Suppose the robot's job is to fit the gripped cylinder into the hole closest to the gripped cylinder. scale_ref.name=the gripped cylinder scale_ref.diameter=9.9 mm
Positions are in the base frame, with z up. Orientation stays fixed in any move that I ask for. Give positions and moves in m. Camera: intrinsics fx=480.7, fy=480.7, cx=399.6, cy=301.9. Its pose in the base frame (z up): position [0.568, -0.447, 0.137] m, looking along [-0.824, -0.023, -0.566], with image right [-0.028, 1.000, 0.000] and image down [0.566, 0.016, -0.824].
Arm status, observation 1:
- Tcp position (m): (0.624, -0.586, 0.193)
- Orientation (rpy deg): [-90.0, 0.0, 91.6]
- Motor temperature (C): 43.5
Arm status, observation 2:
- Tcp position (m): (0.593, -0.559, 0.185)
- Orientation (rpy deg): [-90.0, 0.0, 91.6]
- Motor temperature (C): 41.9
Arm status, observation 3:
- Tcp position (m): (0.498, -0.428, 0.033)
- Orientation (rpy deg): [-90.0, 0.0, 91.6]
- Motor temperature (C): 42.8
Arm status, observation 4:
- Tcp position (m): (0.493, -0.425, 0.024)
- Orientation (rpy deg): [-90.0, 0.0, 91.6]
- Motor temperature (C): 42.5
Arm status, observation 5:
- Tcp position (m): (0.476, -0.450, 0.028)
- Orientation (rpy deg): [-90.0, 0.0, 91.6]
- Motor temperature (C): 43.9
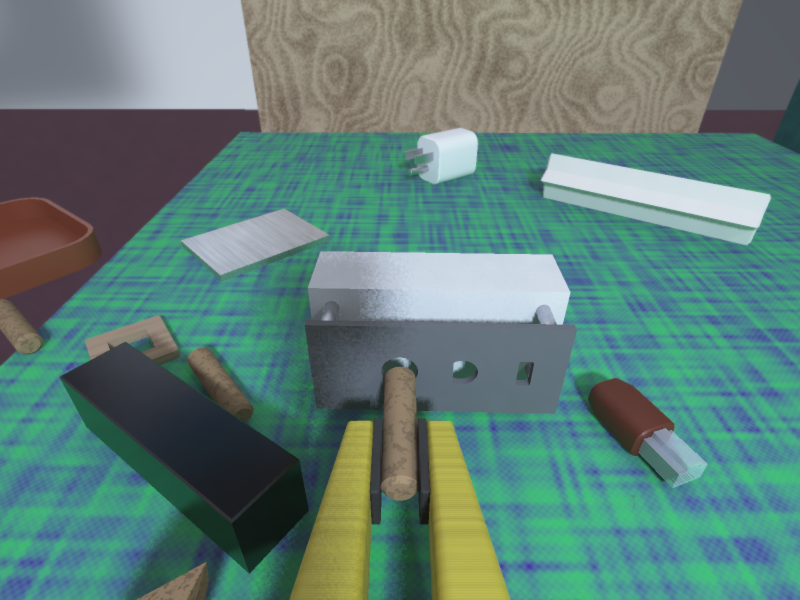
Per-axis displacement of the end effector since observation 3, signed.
(-0.022, -0.022, -0.005)

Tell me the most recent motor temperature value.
43.9 C

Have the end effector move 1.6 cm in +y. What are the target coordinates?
(0.476, -0.434, 0.028)

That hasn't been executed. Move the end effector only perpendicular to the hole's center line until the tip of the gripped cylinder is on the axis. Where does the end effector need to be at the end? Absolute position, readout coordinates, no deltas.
(0.476, -0.450, 0.028)
